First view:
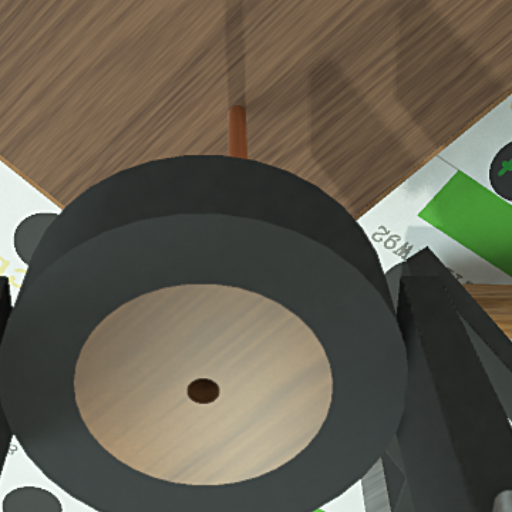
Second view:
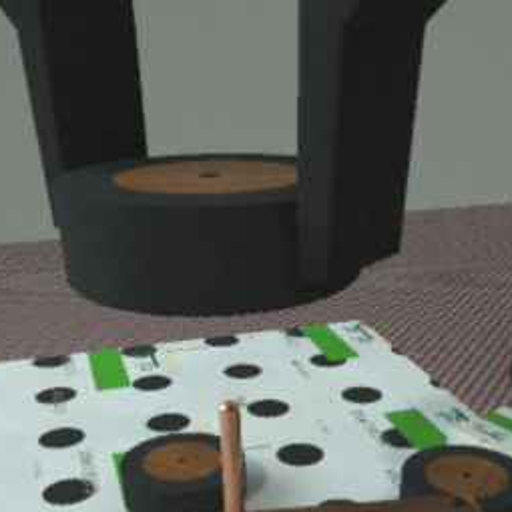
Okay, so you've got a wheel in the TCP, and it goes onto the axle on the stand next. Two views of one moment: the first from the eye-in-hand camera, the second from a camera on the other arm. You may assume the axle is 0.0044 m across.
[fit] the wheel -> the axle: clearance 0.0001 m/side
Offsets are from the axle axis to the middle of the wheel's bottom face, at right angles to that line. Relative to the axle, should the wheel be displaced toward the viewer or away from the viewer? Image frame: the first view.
Away from the viewer
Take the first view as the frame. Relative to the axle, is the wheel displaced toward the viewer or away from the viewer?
Toward the viewer
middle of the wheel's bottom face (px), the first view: (206, 315)
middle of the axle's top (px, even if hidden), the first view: (240, 252)
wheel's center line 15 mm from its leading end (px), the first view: (203, 377)
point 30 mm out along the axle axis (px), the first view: (242, 355)
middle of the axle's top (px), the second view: (229, 402)
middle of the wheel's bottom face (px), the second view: (216, 271)
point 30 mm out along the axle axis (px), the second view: (221, 256)
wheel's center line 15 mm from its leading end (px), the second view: (211, 191)
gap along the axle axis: 25.5 mm
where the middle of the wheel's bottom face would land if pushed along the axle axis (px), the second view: (222, 389)
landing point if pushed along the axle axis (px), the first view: (209, 232)
